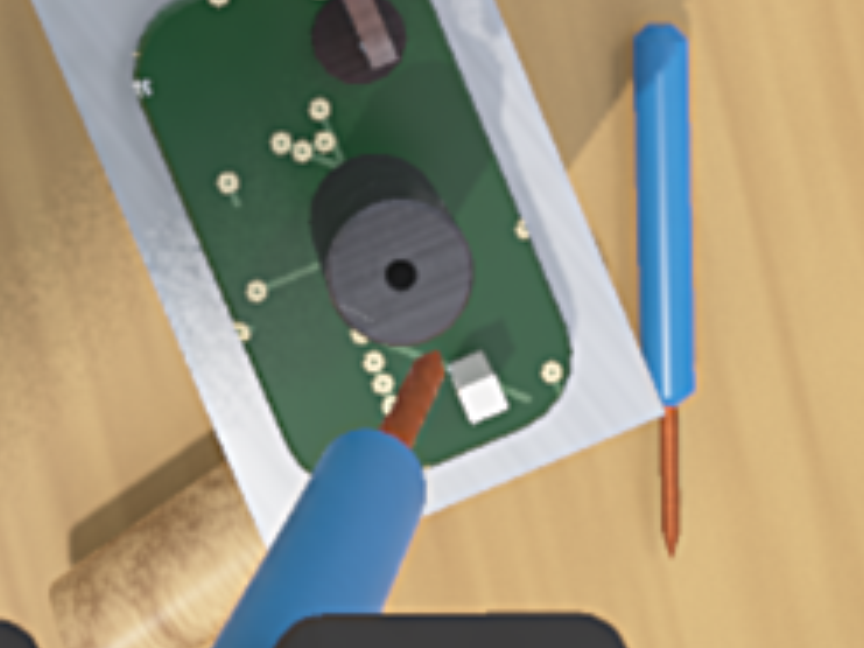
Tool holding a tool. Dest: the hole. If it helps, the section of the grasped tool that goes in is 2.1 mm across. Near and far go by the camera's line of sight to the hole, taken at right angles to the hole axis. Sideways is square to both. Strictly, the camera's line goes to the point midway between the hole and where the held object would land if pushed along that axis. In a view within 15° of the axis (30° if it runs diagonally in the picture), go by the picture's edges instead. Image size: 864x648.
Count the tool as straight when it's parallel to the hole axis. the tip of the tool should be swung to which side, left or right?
left

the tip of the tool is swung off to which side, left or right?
right

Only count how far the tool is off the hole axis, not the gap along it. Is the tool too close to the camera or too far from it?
Too far
